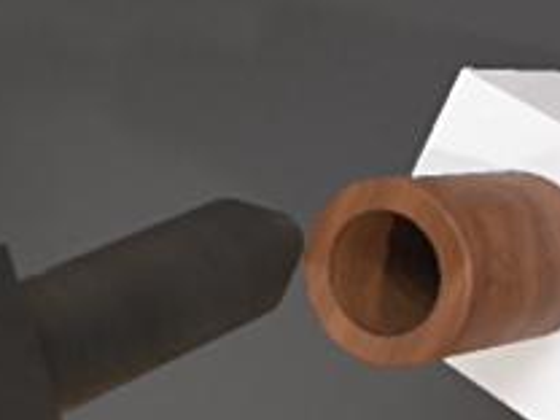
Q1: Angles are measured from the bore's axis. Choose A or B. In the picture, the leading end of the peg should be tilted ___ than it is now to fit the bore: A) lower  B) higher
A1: A

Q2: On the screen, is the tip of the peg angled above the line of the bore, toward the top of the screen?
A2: Yes

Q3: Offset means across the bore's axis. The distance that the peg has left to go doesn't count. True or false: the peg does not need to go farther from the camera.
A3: True

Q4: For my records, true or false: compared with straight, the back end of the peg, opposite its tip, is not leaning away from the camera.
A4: False

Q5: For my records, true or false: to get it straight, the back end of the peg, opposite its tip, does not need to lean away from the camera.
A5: True

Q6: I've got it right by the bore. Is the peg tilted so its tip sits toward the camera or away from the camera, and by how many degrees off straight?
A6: Tip toward the camera, 5°

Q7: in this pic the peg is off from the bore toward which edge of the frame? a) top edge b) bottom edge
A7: a

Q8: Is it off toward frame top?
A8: Yes
